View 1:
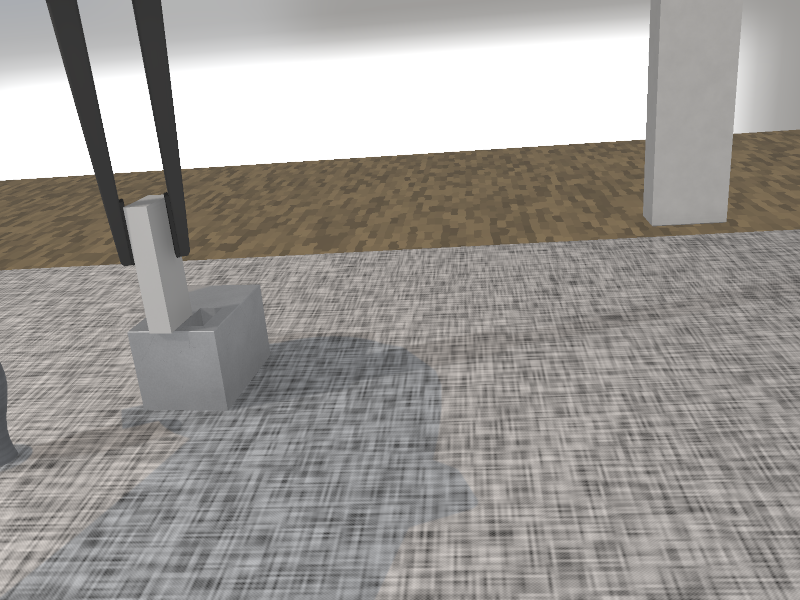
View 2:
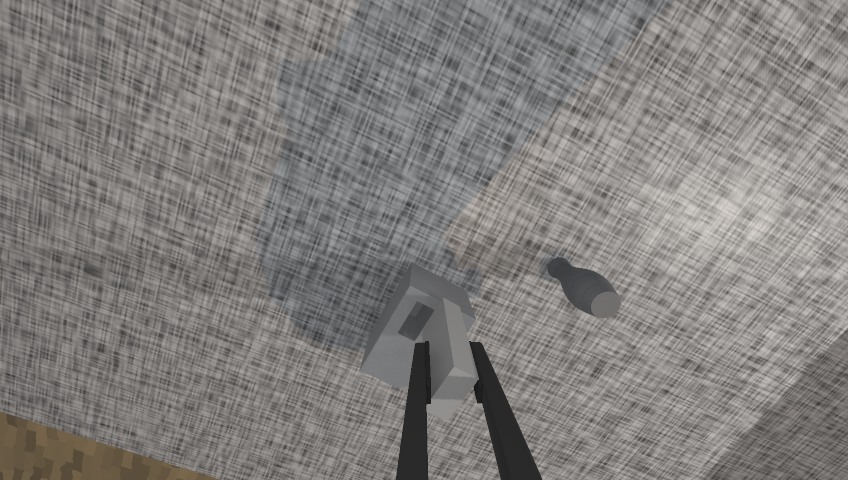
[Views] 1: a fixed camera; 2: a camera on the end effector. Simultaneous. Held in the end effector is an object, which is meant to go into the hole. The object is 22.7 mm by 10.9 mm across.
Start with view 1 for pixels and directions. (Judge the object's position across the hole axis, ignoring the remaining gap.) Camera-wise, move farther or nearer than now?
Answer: Farther

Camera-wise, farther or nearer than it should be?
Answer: Nearer

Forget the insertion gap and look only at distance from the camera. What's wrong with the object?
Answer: Too close to the camera.

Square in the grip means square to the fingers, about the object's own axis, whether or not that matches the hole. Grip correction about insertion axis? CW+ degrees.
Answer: -31°

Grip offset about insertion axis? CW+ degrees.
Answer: +31°

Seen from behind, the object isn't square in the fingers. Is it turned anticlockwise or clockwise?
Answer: clockwise

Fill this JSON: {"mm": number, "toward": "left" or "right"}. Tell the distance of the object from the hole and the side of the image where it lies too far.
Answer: {"mm": 14, "toward": "left"}

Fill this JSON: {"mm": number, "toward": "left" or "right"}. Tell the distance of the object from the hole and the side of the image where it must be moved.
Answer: {"mm": 14, "toward": "right"}
